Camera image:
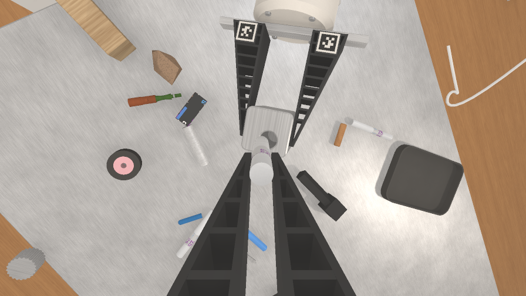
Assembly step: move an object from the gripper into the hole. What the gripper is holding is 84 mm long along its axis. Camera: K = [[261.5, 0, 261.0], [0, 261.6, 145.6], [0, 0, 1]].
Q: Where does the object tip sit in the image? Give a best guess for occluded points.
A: (261, 142)

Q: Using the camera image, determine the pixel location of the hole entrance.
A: (267, 140)

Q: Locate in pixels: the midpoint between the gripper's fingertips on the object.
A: (261, 158)

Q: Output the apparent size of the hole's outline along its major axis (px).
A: 18 px

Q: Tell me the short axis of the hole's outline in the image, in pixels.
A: 17 px

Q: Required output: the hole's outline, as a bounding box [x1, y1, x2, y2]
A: [259, 131, 276, 148]

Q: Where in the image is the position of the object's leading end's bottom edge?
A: (261, 148)

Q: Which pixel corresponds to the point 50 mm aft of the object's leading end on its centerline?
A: (261, 157)

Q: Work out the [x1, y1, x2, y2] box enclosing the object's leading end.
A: [255, 136, 267, 148]

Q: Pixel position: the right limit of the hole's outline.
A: (276, 140)

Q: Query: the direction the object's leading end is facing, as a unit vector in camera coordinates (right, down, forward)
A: [0.00, -0.18, 0.98]

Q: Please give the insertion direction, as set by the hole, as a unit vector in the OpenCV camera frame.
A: [0.21, -0.16, 0.96]

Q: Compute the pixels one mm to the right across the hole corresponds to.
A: 1.2

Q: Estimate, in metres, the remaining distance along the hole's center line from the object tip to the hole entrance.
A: Can't tell exactly from nearly end-on: probably 0.0000 to 0.0150 m. A side view would help.

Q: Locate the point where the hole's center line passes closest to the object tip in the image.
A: (265, 141)

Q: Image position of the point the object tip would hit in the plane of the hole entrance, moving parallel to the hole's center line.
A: (263, 141)

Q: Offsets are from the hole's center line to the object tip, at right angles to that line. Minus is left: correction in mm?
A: 3.3 mm

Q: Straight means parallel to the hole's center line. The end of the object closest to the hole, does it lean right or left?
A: It leans left.

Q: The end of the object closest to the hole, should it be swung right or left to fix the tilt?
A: It should be swung right.

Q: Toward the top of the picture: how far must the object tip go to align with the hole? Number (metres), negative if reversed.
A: +0.0009
